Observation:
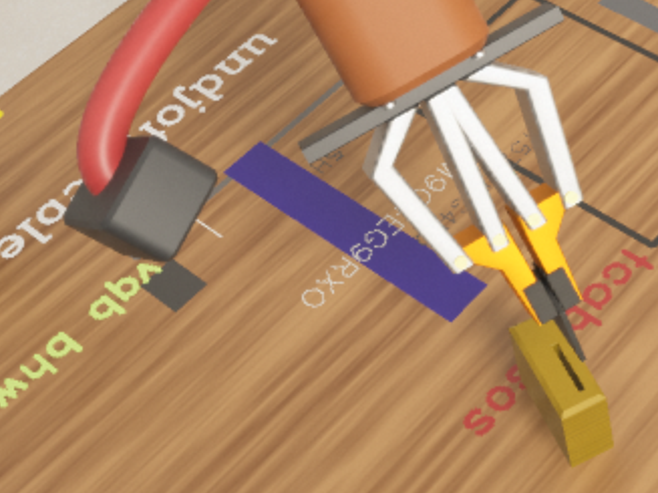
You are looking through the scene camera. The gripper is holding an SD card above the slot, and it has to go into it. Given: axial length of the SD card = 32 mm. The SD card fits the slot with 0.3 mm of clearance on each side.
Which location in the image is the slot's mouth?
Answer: [568, 367]
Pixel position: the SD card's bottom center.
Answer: [569, 339]
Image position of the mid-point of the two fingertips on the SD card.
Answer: [554, 305]
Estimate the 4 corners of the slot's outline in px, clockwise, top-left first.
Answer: [551, 345], [557, 342], [585, 388], [579, 391]
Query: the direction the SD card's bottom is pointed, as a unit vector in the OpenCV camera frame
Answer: [0.23, 0.61, 0.76]
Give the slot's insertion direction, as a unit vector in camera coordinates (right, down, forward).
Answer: [0.10, 0.63, 0.77]
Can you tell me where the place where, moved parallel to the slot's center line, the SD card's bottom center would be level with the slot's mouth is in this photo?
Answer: [577, 383]
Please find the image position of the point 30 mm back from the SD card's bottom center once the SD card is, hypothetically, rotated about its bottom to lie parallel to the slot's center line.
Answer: [560, 292]
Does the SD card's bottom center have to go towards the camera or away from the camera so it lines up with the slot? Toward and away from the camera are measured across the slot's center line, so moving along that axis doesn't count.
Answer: away
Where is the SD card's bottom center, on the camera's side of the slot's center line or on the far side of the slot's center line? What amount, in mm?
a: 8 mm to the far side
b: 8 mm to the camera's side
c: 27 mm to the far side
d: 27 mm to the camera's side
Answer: b
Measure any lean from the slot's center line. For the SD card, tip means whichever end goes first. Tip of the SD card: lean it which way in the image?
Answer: Left
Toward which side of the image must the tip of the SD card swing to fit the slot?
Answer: Left
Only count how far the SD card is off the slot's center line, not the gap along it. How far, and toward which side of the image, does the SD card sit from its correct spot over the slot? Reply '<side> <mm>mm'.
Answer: right 2mm
